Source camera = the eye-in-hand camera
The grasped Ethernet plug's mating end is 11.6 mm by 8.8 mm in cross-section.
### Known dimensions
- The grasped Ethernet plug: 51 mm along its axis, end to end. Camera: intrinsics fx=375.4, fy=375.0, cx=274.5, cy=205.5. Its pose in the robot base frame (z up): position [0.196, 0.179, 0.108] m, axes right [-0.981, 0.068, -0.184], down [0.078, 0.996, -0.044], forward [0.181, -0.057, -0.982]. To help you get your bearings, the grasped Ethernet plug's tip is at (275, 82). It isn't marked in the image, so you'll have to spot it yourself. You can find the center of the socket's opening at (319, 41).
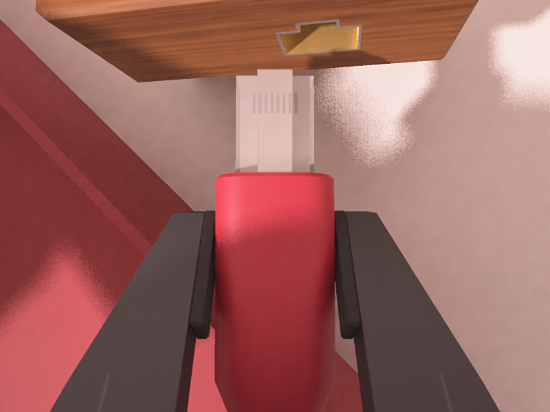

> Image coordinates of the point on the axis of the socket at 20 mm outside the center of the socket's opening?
(320, 163)
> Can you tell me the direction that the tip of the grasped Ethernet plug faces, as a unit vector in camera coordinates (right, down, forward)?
[0.00, -1.00, 0.04]
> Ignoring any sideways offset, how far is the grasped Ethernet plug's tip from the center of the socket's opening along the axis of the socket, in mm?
7 mm
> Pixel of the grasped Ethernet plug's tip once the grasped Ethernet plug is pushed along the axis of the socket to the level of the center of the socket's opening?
(275, 37)
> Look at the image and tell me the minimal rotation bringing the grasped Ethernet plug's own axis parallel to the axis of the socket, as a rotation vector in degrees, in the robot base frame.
[0, 0, 0]
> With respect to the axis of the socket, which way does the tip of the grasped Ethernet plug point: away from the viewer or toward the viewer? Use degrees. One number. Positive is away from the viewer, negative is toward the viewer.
0
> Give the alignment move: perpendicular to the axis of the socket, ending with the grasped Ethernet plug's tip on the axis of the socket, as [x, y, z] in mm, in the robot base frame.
[-6.9, 0.5, -2.8]
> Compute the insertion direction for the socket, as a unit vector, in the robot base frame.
[-0.07, -1.00, 0.00]
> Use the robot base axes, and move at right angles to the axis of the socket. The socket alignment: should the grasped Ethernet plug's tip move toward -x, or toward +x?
-x
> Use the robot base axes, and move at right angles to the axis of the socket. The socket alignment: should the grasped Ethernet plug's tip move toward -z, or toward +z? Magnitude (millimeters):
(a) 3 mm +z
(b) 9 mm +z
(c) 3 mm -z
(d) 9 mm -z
c
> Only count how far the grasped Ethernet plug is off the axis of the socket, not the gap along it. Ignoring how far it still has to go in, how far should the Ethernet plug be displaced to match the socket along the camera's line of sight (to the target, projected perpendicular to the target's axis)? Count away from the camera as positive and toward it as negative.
+2 mm
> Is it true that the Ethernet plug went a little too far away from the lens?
No
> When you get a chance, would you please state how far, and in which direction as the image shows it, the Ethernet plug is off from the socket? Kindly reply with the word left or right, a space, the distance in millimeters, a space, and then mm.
left 7 mm
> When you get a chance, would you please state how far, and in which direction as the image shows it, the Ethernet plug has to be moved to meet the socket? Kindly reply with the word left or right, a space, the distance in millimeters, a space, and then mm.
right 7 mm
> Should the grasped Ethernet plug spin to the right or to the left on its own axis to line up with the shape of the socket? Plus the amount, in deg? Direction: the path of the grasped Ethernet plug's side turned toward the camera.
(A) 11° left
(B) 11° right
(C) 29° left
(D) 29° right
A
